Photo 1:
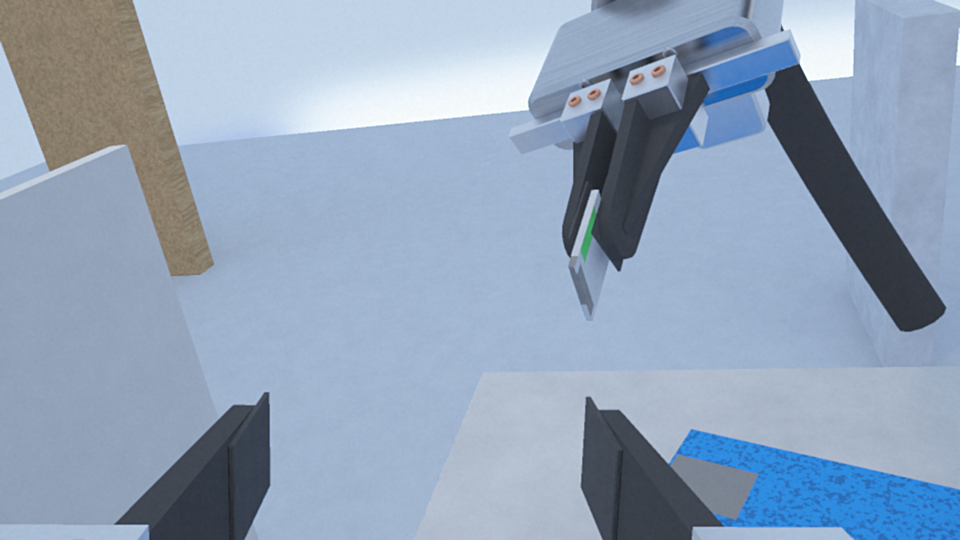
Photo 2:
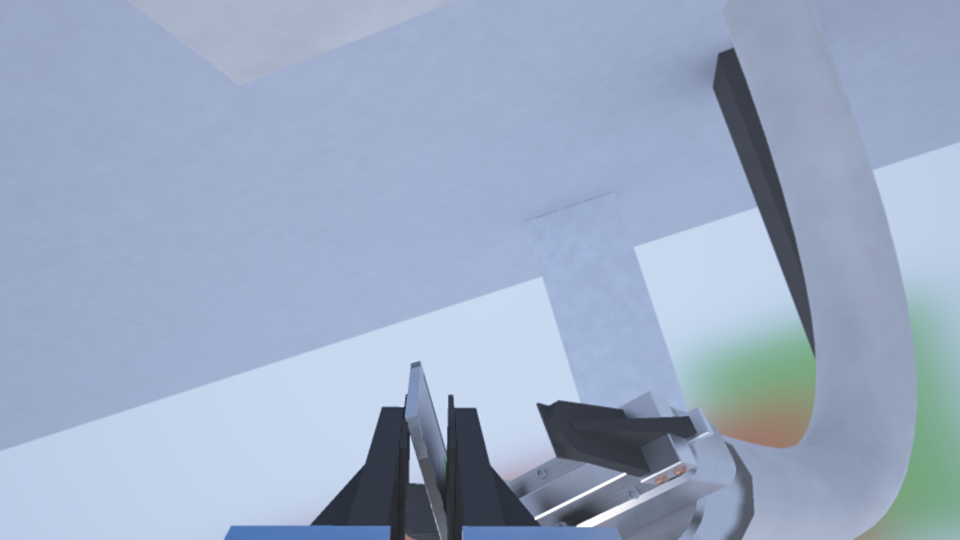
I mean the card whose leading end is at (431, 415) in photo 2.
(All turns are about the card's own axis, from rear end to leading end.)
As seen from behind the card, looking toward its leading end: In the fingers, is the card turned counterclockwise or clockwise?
counterclockwise
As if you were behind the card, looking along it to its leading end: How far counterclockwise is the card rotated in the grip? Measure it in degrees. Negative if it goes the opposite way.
17
